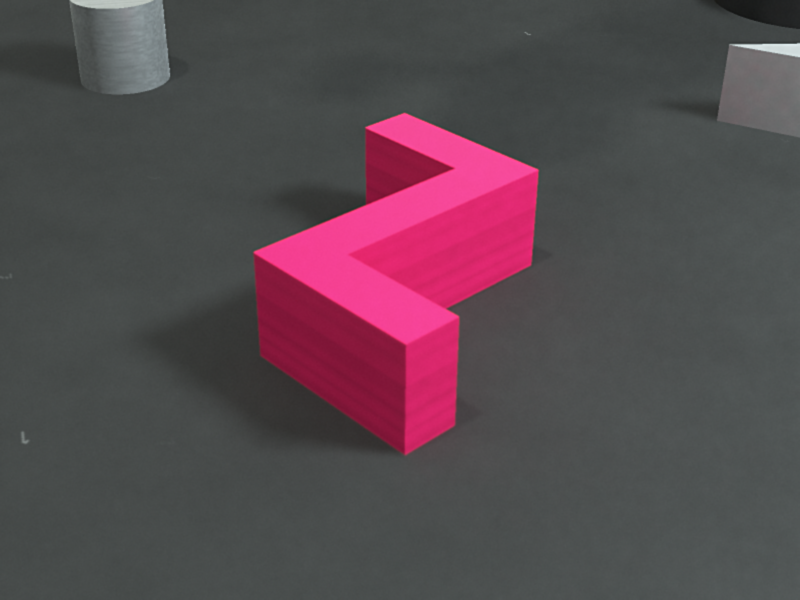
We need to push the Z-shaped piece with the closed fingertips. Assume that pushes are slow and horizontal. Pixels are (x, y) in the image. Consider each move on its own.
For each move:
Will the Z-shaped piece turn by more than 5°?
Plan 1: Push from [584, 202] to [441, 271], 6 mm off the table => No
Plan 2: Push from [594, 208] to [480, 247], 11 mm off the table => No
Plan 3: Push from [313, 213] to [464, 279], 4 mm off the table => Yes
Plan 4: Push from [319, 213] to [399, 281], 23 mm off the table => Yes
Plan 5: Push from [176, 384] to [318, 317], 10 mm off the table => No
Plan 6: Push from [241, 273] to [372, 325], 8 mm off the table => Yes
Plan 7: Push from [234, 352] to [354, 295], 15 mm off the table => No
